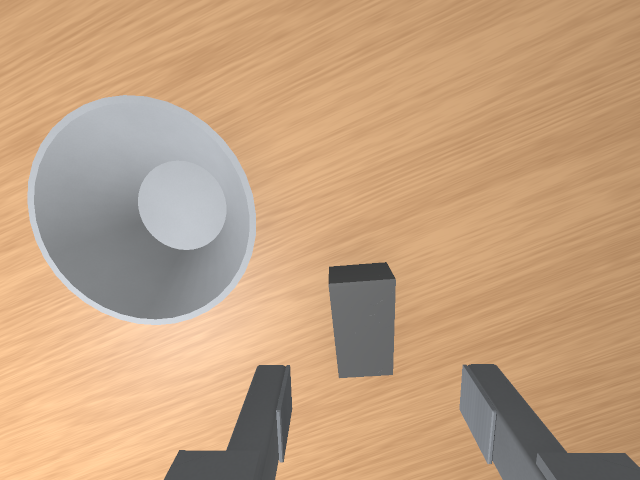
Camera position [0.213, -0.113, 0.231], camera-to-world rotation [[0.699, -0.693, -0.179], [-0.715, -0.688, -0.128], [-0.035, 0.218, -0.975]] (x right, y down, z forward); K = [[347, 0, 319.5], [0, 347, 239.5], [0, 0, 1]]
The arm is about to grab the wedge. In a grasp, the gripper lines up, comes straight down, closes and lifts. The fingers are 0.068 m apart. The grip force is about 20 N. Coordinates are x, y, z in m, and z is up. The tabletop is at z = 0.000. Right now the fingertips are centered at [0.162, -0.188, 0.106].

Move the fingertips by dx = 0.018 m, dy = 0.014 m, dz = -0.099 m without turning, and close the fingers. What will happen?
It's held firmly, and lifts cleanly.

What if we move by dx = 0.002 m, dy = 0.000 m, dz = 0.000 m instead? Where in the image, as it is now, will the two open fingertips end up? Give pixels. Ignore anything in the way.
[295, 383] and [464, 383]

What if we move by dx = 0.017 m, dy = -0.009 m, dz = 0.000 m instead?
[335, 374] and [508, 374]

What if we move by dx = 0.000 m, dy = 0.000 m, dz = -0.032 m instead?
[298, 346] and [437, 346]

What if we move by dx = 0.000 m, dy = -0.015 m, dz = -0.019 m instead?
[318, 380] and [466, 380]
